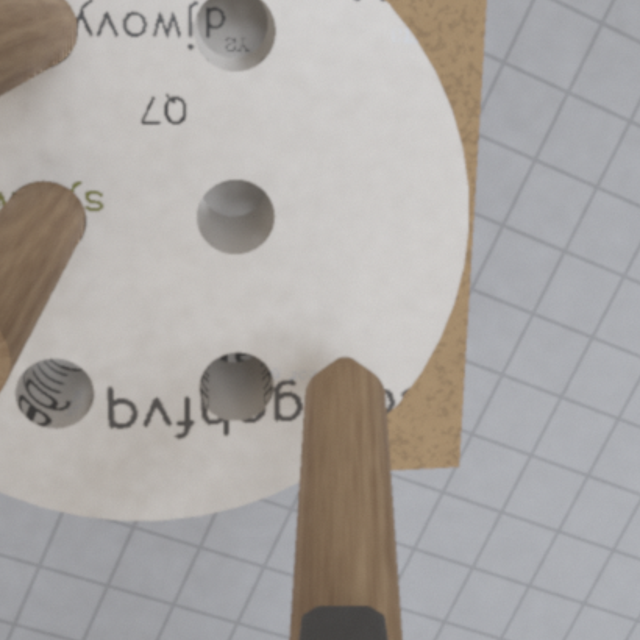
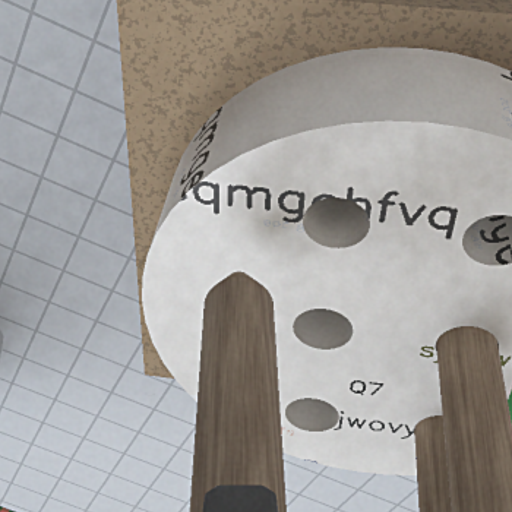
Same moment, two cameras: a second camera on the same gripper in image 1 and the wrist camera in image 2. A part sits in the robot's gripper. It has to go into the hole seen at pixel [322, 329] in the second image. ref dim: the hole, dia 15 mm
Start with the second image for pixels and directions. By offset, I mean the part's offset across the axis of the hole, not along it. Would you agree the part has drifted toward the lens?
Yes

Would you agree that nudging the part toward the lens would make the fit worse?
Yes

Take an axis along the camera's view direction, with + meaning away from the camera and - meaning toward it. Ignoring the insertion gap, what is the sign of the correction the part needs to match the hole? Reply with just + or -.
+

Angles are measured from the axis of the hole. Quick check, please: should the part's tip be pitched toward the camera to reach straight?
Yes

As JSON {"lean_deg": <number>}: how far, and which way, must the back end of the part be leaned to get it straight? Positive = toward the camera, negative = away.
{"lean_deg": -11}

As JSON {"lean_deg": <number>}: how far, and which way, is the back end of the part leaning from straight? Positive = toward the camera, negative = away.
{"lean_deg": 11}

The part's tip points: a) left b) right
a

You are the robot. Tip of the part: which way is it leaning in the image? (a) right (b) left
b

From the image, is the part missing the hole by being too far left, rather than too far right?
Yes

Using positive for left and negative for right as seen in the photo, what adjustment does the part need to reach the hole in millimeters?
-21 mm
